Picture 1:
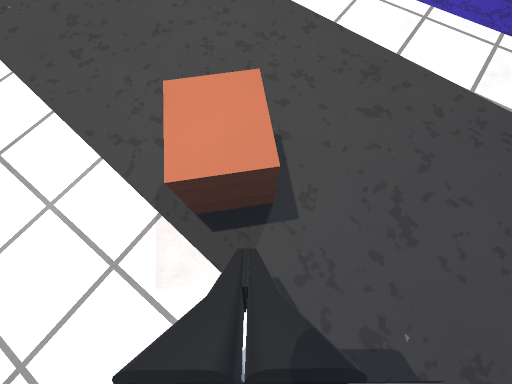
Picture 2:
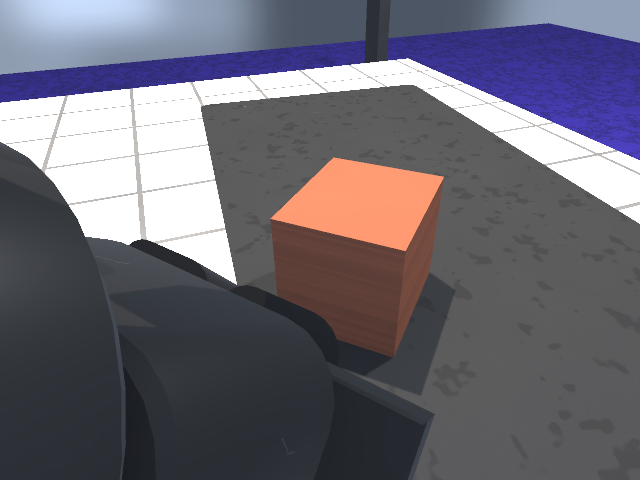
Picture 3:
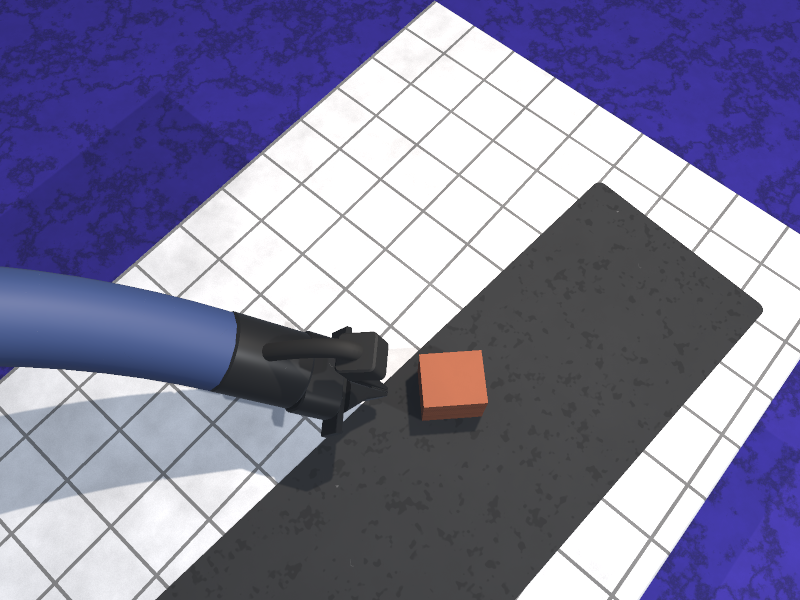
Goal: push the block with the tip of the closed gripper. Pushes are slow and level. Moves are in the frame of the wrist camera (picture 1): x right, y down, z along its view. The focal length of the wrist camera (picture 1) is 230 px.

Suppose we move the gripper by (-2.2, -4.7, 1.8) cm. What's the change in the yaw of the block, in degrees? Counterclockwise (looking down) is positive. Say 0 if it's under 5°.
-18
